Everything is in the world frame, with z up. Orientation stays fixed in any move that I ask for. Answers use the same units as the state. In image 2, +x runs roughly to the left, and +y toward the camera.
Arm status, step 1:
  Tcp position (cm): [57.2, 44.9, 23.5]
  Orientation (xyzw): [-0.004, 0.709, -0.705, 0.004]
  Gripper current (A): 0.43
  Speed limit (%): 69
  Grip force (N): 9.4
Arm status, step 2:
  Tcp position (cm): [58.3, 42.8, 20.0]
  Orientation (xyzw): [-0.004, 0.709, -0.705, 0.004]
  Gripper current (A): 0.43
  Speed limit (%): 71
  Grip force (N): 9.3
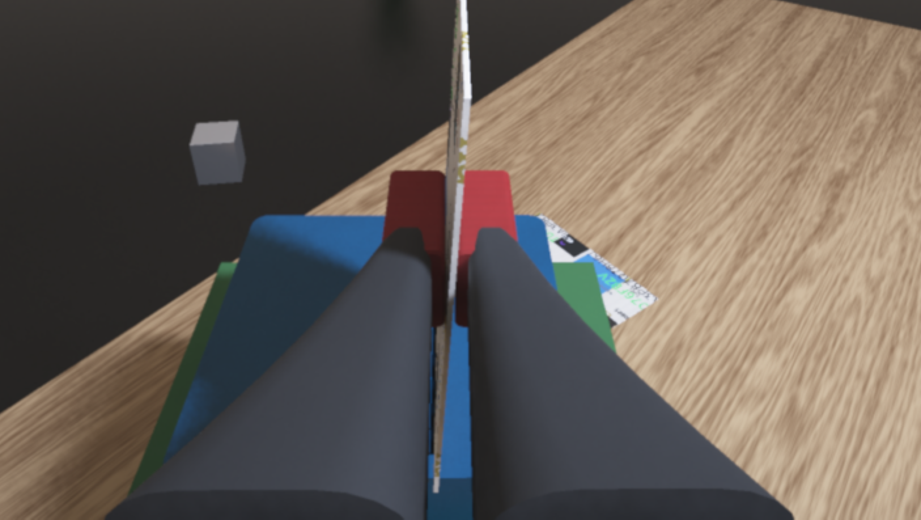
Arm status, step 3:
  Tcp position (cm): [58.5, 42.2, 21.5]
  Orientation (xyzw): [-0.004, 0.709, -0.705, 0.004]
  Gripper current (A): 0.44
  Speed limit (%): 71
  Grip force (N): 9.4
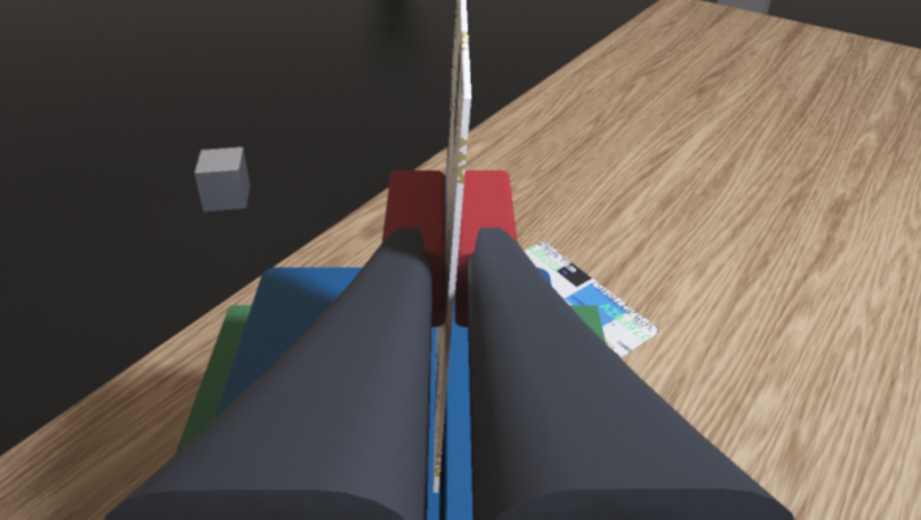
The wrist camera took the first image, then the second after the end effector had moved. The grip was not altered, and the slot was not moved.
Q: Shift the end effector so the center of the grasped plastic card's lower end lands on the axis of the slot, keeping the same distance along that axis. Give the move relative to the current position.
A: [-0.1, -0.5, 0.0]
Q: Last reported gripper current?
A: 0.44 A
